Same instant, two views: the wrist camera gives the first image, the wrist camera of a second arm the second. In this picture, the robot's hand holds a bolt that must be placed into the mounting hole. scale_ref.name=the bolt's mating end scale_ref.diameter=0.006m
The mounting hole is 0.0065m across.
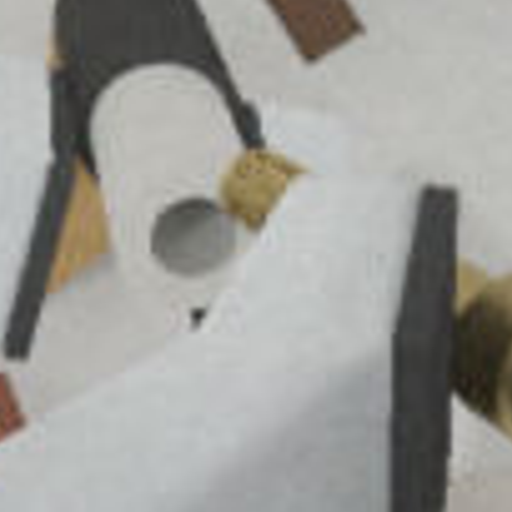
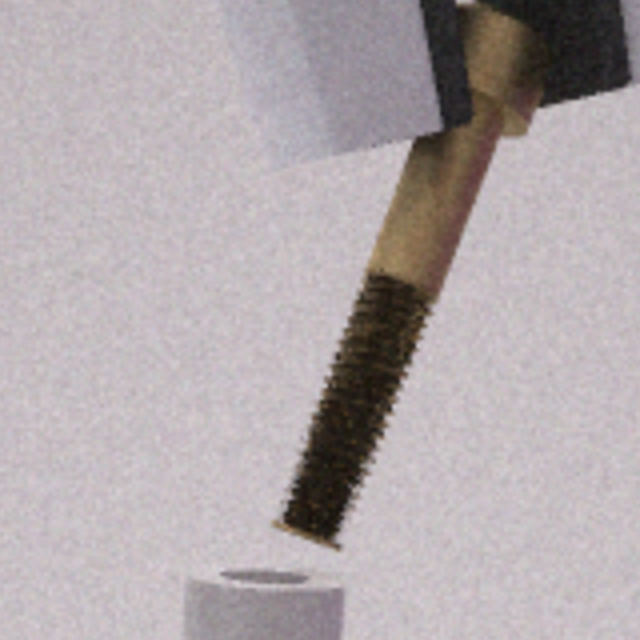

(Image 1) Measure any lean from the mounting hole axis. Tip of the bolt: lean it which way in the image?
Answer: Right
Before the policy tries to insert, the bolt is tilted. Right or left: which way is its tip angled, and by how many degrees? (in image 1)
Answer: Left, 18 degrees
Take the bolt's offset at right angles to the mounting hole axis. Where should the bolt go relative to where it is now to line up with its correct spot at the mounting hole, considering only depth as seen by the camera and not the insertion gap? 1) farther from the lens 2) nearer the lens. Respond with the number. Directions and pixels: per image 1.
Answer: 1
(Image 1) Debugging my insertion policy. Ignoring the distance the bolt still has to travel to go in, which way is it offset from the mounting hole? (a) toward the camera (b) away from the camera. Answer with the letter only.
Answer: a
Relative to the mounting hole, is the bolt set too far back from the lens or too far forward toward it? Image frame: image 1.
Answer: Too far forward toward the lens, 3 mm.
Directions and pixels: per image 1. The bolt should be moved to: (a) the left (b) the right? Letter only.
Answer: a
